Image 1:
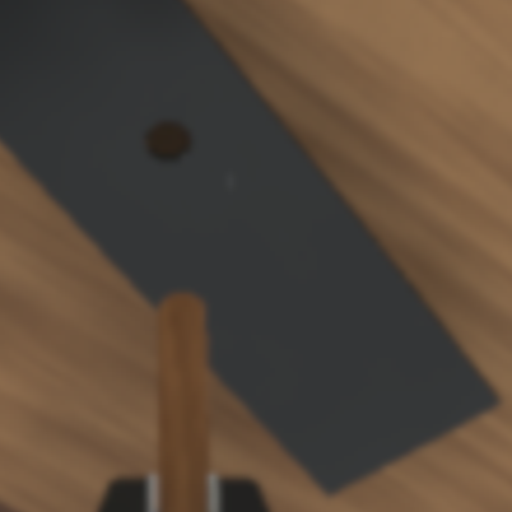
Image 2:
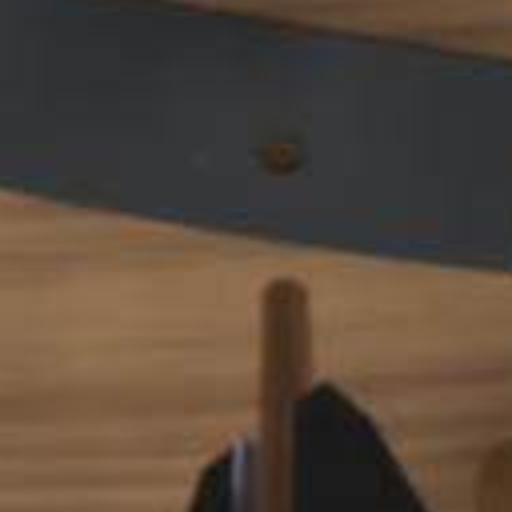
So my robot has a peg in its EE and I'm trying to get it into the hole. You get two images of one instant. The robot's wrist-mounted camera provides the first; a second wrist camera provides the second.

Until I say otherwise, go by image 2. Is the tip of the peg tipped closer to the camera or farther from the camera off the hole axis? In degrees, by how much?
2 deg farther

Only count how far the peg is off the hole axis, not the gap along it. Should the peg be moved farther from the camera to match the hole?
No

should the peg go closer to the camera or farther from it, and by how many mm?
closer to the camera, 1.0 mm

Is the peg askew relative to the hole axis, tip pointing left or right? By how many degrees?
1 deg right

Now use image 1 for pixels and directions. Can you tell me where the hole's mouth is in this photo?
[168, 142]

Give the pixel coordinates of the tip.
[181, 311]

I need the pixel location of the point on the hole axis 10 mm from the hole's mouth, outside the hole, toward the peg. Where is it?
[169, 183]

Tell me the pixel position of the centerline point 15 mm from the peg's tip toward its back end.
[182, 404]

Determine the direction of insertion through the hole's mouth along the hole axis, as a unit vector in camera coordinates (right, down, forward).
[0.00, -0.56, 0.83]

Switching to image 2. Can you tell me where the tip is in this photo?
[285, 299]

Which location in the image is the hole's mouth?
[281, 152]

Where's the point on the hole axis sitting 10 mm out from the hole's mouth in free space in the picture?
[283, 184]

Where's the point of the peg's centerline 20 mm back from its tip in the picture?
[286, 395]

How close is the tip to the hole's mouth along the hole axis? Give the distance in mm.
37.1 mm

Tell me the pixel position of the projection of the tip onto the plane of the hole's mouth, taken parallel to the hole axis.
[278, 160]

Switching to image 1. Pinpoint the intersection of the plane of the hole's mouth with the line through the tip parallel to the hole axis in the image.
[175, 138]

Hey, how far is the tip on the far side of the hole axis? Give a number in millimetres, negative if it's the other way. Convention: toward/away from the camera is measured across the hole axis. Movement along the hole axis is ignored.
-0.5
